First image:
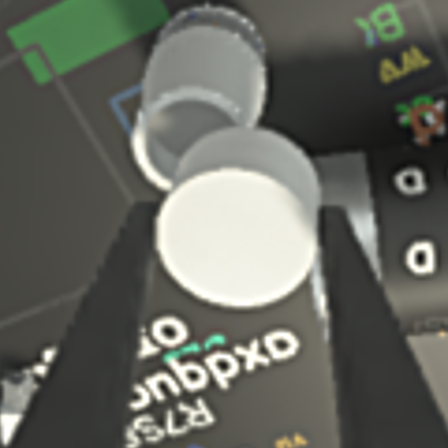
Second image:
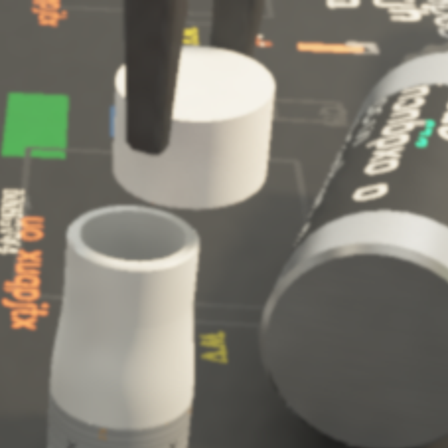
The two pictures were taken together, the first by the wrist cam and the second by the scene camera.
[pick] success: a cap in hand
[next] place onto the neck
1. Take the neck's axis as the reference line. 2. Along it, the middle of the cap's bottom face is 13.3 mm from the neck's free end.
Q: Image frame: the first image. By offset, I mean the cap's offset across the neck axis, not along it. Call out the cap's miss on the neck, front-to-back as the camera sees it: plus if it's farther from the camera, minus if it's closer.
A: +5 mm
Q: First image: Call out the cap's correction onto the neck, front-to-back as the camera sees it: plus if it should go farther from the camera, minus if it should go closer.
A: -5 mm
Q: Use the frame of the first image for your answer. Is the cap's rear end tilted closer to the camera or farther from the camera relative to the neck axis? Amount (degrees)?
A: Farther, 1°
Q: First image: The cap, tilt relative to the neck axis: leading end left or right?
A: Right
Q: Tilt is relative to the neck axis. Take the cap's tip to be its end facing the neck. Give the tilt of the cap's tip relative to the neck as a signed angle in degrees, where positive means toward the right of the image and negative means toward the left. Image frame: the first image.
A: +4°
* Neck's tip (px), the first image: [192, 144]
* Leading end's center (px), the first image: [246, 192]
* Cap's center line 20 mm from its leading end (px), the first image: [237, 233]
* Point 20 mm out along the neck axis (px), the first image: [185, 180]
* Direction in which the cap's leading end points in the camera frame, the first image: [0.13, -0.51, 0.85]
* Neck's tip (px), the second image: [133, 235]
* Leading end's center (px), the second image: [188, 170]
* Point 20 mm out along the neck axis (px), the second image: [139, 160]
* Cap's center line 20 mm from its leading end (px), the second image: [194, 95]
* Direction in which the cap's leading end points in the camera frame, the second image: [0.00, 0.77, 0.63]
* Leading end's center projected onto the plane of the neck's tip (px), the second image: [184, 218]
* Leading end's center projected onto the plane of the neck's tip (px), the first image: [248, 168]
